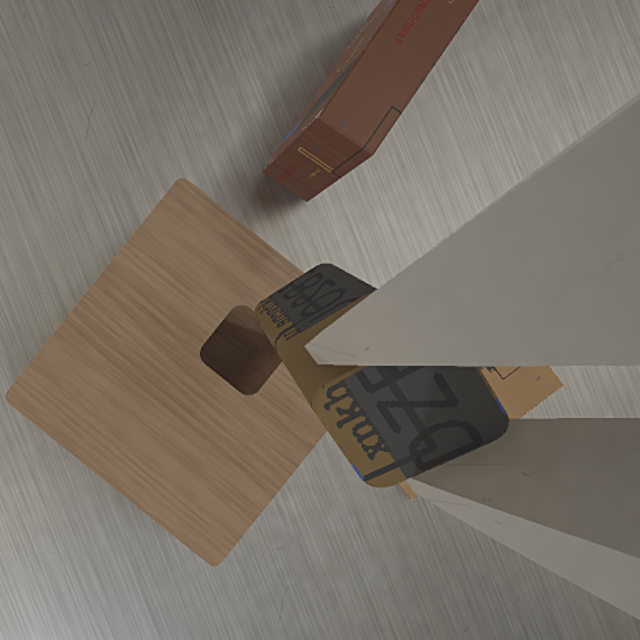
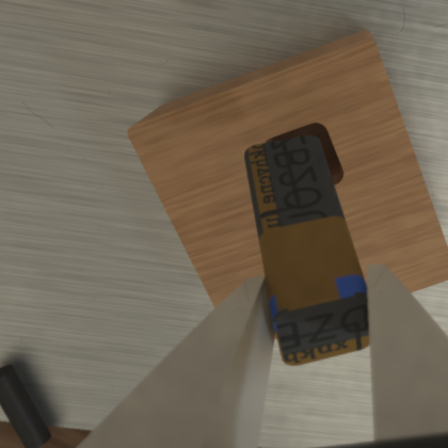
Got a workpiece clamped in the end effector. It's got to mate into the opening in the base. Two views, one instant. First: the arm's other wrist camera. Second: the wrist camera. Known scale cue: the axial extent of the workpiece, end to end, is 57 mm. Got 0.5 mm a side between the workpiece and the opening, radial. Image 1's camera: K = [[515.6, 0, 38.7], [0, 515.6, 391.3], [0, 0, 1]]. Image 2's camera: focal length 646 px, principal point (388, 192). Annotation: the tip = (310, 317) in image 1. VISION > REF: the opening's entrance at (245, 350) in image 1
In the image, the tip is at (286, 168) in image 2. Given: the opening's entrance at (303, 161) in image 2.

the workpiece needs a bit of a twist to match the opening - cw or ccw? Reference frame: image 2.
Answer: ccw
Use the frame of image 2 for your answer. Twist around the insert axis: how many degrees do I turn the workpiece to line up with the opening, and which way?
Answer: 14°, counterclockwise
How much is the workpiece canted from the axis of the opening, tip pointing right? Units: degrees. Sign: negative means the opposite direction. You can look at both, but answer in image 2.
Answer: -19
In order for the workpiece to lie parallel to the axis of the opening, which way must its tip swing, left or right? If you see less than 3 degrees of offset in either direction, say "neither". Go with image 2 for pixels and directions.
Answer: Right
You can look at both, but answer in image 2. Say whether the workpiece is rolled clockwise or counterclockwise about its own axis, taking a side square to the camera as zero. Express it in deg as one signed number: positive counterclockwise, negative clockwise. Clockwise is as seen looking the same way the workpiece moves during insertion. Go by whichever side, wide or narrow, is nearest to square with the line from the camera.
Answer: -3
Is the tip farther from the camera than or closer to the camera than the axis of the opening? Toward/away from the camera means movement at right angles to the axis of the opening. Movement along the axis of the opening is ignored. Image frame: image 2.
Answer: Closer
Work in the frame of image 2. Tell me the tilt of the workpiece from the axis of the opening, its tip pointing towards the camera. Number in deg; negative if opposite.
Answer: 19
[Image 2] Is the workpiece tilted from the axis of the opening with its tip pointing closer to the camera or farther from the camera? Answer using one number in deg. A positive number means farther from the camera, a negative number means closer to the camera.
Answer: -19
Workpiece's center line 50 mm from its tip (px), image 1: (389, 395)
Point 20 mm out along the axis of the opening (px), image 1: (274, 344)
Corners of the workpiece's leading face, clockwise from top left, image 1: (251, 308), (328, 259), (371, 325), (293, 370)
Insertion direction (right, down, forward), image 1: [0.00, 0.00, 1.00]
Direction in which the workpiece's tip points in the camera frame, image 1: [0.21, -0.39, 0.90]
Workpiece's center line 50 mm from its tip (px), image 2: (319, 306)
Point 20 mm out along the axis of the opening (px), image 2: (299, 180)
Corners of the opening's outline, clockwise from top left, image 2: (259, 142), (322, 119), (347, 180), (285, 202)
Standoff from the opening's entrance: 30 mm
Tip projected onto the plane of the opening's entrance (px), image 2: (294, 142)
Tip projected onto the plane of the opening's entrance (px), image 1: (258, 331)
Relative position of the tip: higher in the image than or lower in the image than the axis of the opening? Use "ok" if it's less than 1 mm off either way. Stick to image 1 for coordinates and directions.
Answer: Higher
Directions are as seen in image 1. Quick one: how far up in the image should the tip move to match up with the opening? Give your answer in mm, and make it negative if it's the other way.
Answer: -5
